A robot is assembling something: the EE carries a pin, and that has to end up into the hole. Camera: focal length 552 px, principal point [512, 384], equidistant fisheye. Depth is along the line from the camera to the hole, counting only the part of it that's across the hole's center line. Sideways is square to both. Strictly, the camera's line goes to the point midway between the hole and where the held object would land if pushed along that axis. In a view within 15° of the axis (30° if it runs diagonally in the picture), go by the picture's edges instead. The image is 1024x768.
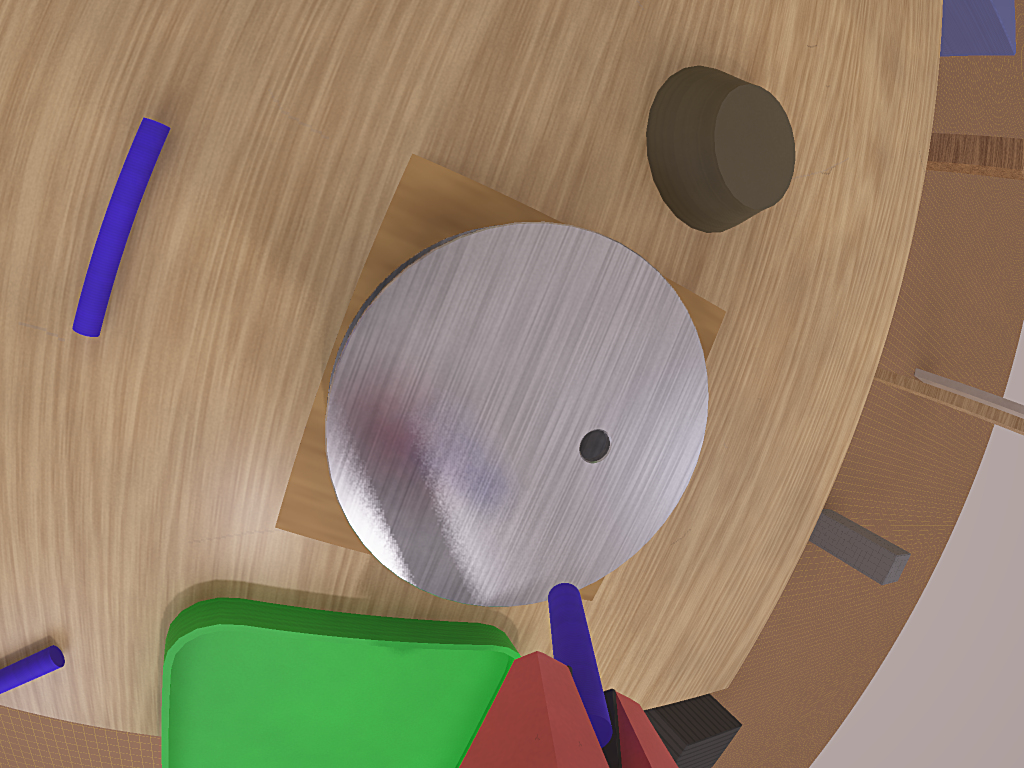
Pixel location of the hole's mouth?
[595, 446]
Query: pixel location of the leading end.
[564, 597]
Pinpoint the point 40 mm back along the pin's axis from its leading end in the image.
[579, 692]
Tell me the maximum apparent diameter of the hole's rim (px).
33 px
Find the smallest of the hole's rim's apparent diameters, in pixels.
28 px
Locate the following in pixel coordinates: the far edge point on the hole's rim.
[604, 457]
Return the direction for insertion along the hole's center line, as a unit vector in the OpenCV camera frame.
[-0.29, -0.23, 0.93]
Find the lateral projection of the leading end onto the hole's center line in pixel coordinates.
[647, 487]
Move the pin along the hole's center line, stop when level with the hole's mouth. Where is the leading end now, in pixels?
[526, 540]
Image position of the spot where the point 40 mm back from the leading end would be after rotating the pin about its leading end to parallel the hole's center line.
[646, 717]
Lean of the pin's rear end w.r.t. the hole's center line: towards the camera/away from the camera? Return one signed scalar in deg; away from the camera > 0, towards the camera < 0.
-21
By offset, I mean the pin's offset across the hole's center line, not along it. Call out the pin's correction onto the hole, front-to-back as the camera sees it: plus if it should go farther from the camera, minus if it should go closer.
-8.0 mm
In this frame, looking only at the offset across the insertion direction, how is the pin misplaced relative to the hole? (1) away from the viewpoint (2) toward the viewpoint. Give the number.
1
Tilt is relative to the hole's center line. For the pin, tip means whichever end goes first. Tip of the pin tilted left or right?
Right
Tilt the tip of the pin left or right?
Left
